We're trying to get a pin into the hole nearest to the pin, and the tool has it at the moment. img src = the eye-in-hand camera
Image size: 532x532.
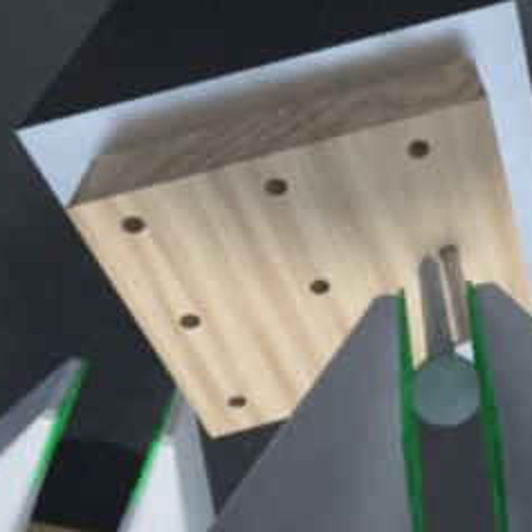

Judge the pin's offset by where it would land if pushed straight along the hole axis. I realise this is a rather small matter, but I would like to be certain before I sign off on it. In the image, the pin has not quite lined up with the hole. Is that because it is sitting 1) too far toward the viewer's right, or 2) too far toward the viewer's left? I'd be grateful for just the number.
2
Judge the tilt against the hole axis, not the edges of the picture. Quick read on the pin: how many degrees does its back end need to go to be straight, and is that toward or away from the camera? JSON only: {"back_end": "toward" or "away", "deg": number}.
{"back_end": "away", "deg": 23}
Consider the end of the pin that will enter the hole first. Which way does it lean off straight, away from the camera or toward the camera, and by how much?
Away from the camera, 23°
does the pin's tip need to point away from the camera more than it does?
no
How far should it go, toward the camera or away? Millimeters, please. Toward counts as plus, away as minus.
+9.6 mm
